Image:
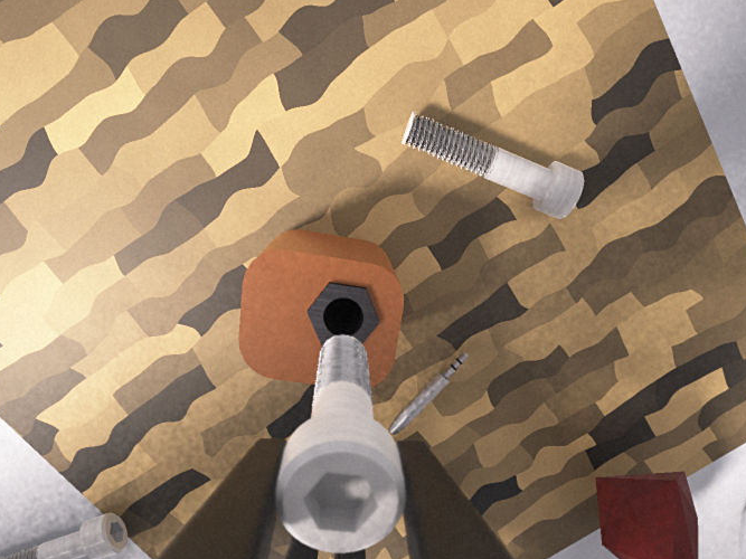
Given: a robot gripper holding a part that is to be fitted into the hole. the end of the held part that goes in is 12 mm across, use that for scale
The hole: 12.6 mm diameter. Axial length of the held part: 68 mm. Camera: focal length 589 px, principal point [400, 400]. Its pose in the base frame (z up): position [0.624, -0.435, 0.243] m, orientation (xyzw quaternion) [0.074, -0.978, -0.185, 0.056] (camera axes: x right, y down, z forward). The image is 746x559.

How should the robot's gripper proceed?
It's lined up and straight, so push it straight in.
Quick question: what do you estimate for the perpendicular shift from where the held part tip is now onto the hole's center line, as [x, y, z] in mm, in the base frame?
[0.3, 0.0, 0.0]
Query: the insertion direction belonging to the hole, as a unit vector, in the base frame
[0.00, 0.00, -1.00]
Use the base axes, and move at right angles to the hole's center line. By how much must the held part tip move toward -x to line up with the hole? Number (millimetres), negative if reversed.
-0.3
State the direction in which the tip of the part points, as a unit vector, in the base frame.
[0.00, 0.00, -1.00]
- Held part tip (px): [343, 357]
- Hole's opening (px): [343, 317]
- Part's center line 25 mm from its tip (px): [342, 393]
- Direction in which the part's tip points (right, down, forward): [-0.08, -0.37, 0.92]
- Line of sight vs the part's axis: 18°
